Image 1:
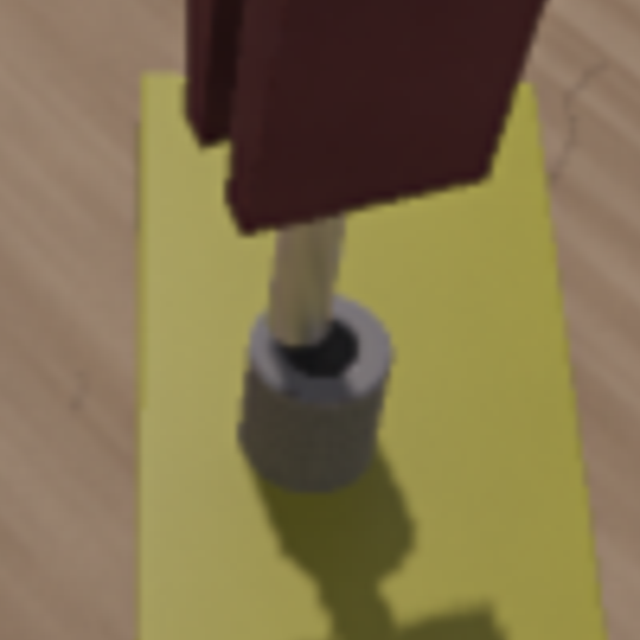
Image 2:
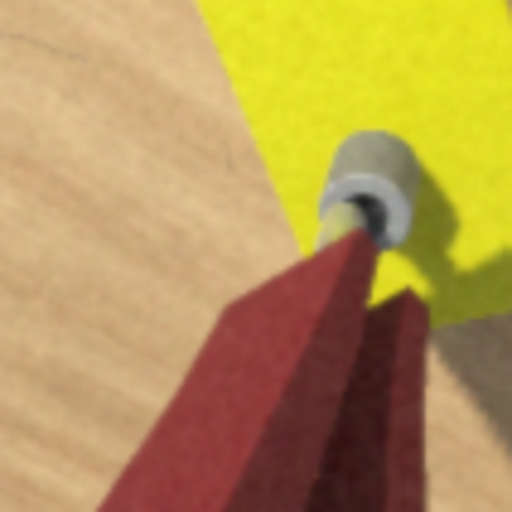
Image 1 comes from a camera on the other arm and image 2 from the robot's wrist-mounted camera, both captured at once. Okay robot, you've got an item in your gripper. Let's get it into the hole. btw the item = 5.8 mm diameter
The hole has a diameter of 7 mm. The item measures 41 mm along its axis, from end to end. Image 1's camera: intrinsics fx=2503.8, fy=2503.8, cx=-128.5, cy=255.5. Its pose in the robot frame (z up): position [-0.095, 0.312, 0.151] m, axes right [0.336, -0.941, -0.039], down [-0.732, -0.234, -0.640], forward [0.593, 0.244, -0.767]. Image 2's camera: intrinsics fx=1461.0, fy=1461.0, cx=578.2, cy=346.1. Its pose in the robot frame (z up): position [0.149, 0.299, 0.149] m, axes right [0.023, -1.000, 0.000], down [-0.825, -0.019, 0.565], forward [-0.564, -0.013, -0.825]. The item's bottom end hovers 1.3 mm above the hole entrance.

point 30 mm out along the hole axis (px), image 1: [357, 119]
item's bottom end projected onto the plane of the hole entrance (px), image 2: [347, 213]
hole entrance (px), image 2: [364, 216]
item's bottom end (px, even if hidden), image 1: [297, 326]
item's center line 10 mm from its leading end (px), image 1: [307, 255]
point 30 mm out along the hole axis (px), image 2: [335, 335]
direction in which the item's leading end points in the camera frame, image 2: [0.00, -0.56, 0.83]
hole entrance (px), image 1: [320, 345]
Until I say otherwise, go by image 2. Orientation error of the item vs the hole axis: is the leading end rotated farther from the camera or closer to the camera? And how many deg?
Hard to tell from this view: somewhere between 32.0° closer and 6.0° farther. A closer look or another angle would help.
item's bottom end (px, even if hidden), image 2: [345, 218]
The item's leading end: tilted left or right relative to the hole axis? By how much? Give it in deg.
Unclear from this view: somewhere between 8.0° left and 30.0° right. I'd look again from closer, or from another side.
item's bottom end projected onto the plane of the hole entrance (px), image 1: [295, 335]
